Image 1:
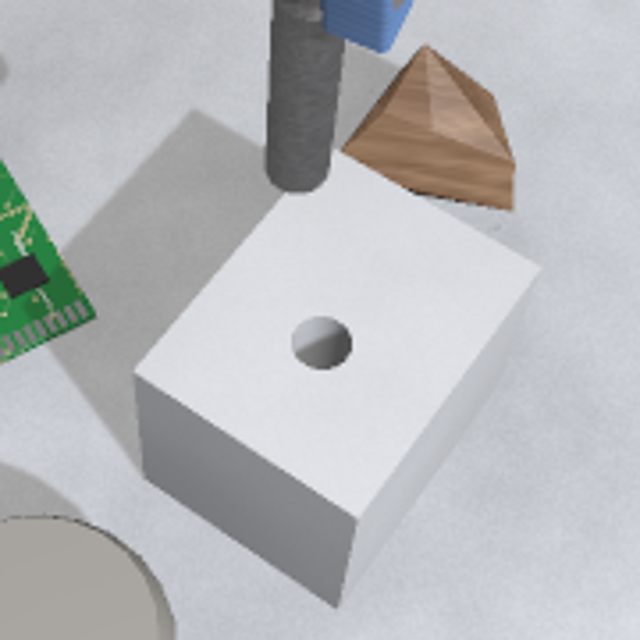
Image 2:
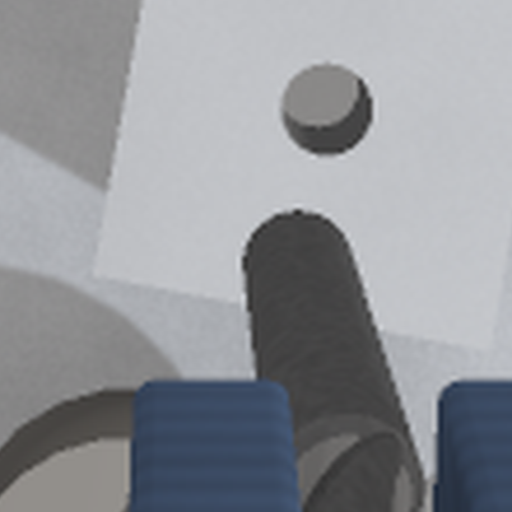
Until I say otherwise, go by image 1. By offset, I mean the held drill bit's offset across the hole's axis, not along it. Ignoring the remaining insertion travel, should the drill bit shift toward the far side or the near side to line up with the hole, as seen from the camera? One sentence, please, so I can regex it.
It should shift toward the far side.
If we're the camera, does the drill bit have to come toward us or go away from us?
away from us
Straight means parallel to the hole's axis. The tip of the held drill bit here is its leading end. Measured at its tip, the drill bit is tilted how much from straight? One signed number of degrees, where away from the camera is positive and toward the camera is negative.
+6°
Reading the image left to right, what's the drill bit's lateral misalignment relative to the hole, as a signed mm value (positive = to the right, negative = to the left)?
-5.6 mm
